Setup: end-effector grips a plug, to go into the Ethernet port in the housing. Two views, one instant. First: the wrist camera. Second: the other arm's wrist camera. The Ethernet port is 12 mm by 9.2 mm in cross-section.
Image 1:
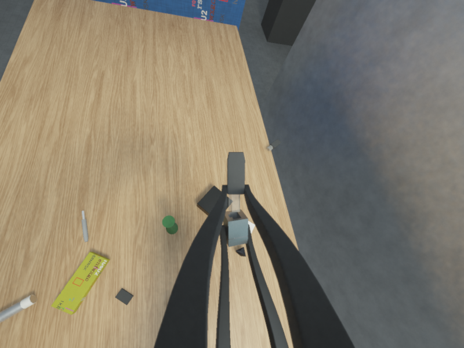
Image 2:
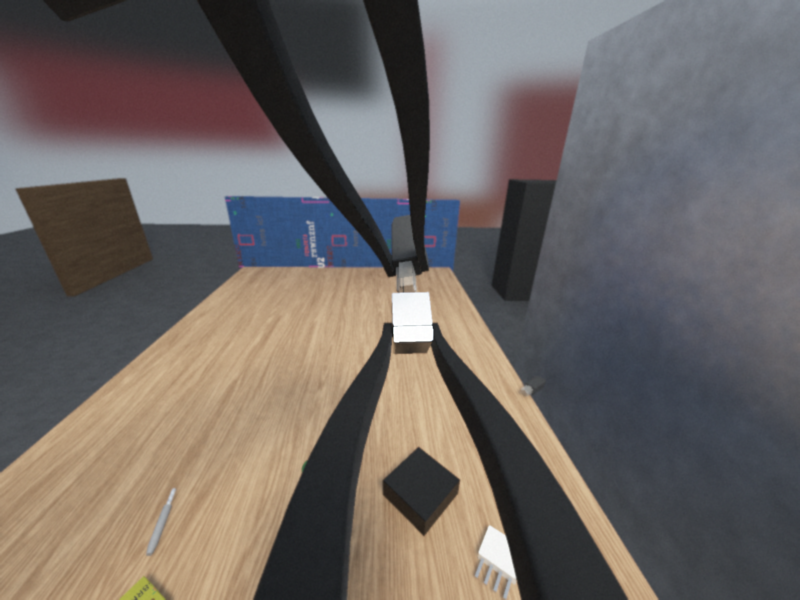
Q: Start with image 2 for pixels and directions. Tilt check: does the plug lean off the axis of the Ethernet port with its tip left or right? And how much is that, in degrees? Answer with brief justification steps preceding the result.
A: Tip at (408, 292)
30 mm back along its center line: (406, 247)
If it were straight, that would be at (404, 243)
The difference has a component of 1.4 px right
At about 1.83 px/mm, that's 1.4 / 1.83 = 0.8 mm
Its tail end leans asin(0.8 / 30) = 2° that way, so its tip points left
Answer: Left, 2°
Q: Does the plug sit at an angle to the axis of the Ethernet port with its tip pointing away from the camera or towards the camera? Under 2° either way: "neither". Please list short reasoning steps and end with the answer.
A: Tip at (408, 292)
30 mm back along its center line: (406, 247)
If it were straight, that would be at (404, 243)
The difference has a component of 3.6 px away from the camera
At about 1.11 px/mm, that's 3.6 / 1.11 = 3.2 mm
Its tail end leans asin(3.2 / 30) = 6° that way, so its tip points towards the camera
Answer: Towards
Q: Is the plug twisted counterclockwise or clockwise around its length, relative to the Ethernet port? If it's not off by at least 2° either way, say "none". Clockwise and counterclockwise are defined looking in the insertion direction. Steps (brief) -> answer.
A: Across its tip, its midline runs from (399, 293) to (417, 290)
Matched to the Ethernet port, that would run from (399, 291) to (417, 292)
So it's rolled about 16° clockwise
Answer: Clockwise
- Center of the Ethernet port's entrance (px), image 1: (235, 215)
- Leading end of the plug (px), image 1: (235, 209)
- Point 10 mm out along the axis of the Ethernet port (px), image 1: (235, 204)
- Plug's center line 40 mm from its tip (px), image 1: (235, 161)
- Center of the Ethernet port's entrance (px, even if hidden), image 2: (408, 301)
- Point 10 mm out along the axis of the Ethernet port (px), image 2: (407, 283)
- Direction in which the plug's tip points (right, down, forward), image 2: [0.02, 0.84, -0.54]
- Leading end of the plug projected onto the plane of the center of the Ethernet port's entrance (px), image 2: (409, 301)
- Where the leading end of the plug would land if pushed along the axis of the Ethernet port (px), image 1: (235, 215)
